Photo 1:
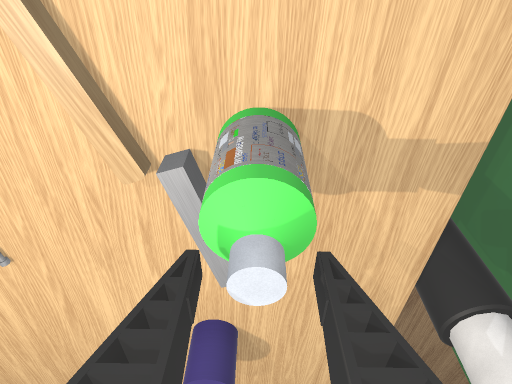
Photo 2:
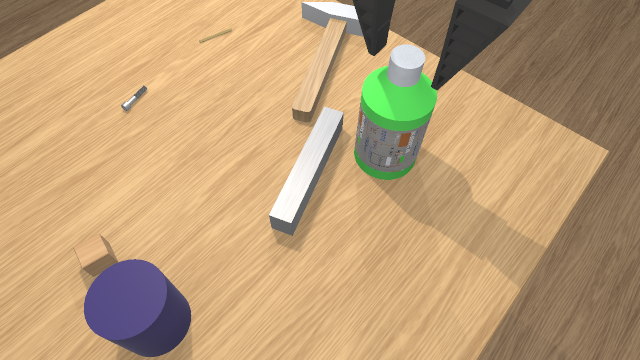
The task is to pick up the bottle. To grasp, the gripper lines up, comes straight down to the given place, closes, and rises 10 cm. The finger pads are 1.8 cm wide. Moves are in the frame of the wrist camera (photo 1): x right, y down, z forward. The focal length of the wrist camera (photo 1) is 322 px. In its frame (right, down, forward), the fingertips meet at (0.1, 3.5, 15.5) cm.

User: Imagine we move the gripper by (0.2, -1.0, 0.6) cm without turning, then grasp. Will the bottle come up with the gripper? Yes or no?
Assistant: Yes

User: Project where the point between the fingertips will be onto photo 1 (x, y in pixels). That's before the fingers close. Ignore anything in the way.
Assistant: (262, 241)
